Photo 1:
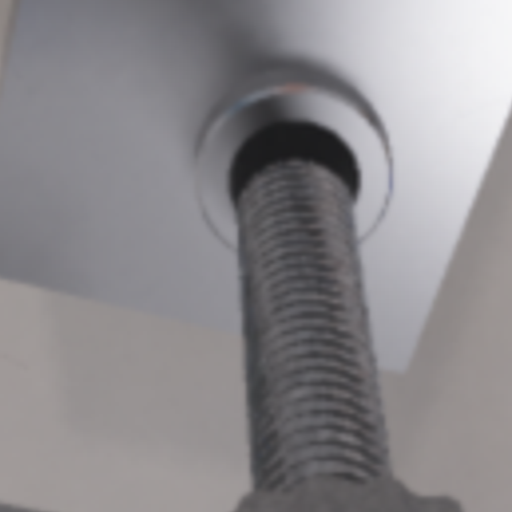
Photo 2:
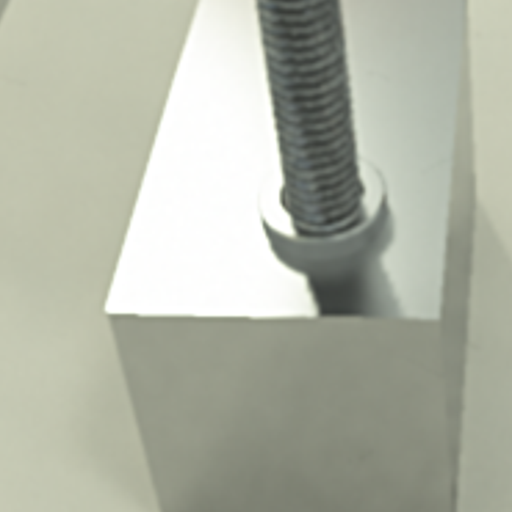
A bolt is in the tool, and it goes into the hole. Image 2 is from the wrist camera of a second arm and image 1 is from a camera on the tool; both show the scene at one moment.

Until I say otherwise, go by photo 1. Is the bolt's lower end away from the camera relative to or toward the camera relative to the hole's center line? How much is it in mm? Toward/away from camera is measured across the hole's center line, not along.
Away, 2.6 mm
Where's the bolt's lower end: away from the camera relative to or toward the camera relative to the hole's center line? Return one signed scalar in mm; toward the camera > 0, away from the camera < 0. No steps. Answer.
-2.6
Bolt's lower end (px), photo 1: (294, 211)
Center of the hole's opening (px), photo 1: (294, 182)
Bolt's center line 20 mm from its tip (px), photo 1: (307, 335)
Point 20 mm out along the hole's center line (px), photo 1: (307, 304)
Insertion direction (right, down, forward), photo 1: [-0.06, -0.67, 0.74]
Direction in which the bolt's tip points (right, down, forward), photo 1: [-0.06, -0.67, 0.74]
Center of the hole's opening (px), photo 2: (321, 193)
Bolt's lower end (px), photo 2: (324, 206)
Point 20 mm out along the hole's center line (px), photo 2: (305, 74)
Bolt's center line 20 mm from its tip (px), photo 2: (309, 86)
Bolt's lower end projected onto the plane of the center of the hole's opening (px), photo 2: (324, 206)
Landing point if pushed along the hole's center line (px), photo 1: (294, 210)
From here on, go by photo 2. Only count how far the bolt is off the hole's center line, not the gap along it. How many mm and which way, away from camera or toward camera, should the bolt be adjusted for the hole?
2.6 mm away from the camera.
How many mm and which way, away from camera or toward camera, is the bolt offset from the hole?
2.6 mm toward the camera.
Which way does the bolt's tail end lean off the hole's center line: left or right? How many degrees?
0°
